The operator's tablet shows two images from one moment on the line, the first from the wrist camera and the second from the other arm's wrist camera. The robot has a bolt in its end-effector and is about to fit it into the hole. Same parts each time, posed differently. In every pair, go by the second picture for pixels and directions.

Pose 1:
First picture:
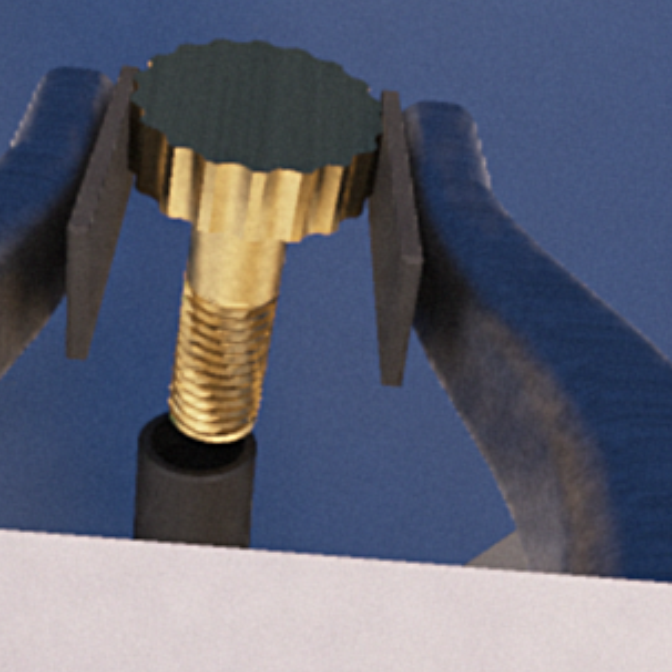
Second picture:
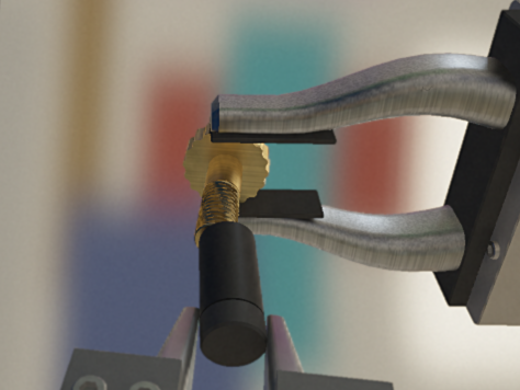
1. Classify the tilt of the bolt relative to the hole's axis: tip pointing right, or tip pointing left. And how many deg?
Left, 7°
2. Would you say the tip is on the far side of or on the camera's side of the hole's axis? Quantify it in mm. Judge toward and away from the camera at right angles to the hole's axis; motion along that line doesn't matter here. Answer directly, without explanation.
Far side, 1.1 mm
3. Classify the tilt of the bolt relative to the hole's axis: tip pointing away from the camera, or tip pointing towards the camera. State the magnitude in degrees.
Towards, 4°
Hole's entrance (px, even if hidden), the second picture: (226, 241)
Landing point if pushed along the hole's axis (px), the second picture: (214, 245)

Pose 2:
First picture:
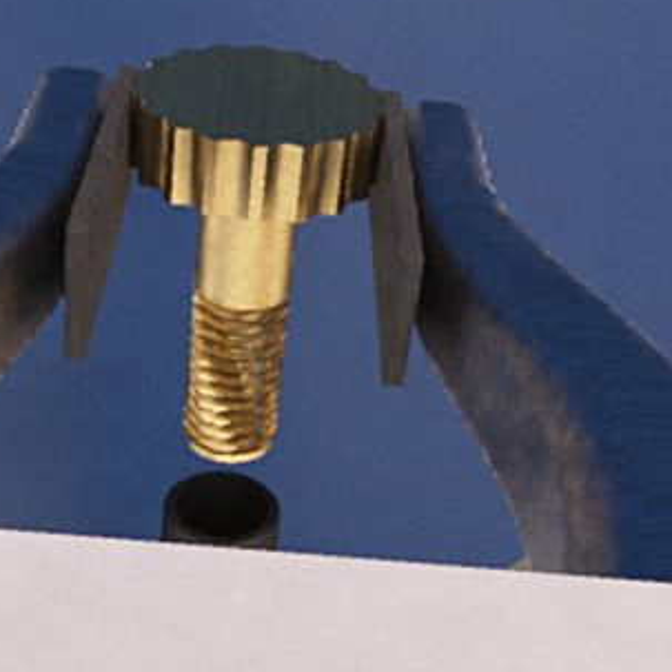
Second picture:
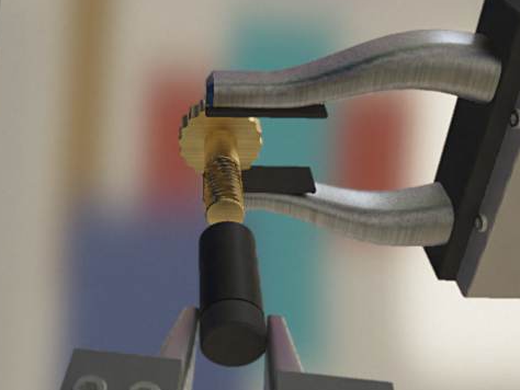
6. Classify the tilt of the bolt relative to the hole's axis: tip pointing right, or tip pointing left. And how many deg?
0°
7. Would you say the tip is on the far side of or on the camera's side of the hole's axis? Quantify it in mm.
0.0 mm
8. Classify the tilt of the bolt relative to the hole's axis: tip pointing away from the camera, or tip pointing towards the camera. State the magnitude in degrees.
0°
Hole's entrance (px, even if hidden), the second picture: (226, 241)
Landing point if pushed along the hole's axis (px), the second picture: (226, 241)

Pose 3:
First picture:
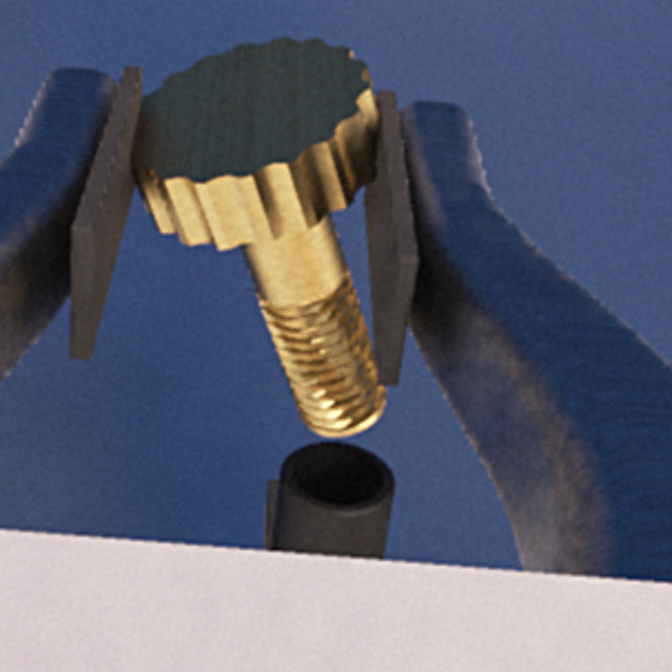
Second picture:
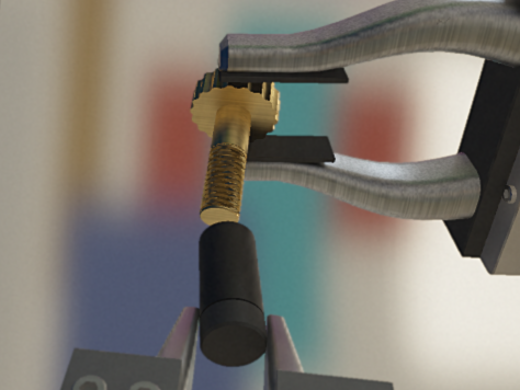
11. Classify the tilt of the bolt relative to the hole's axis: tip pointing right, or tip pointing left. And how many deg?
Left, 10°
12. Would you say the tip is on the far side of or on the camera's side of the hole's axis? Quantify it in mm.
Camera's side, 0.4 mm
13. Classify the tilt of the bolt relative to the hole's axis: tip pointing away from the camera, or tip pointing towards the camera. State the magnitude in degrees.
Away, 20°
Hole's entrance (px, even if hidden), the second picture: (226, 241)
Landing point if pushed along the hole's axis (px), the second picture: (220, 240)

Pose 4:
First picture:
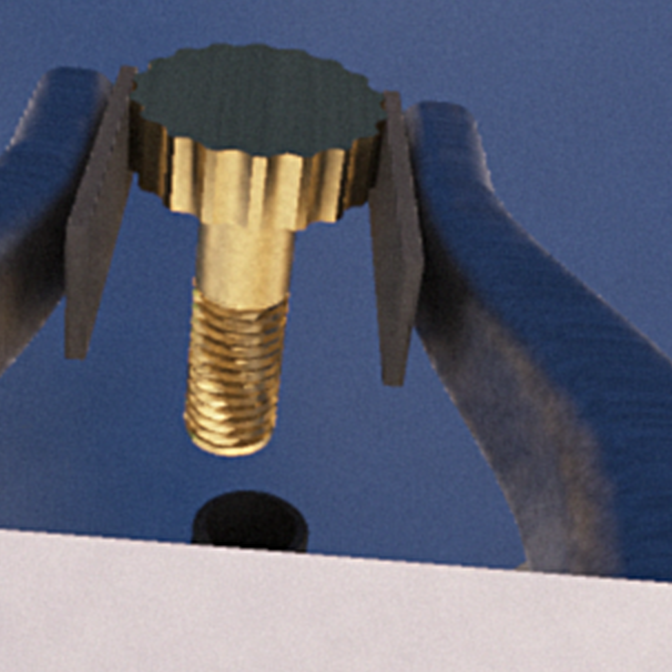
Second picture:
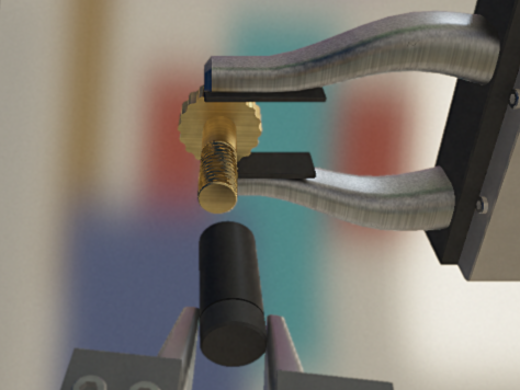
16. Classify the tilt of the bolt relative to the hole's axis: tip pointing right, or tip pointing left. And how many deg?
Left, 3°
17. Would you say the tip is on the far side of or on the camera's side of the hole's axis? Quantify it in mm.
Camera's side, 3.5 mm
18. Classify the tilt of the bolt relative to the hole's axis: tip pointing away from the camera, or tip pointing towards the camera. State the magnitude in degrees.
0°
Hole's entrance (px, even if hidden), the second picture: (226, 241)
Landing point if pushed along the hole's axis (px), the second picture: (218, 230)
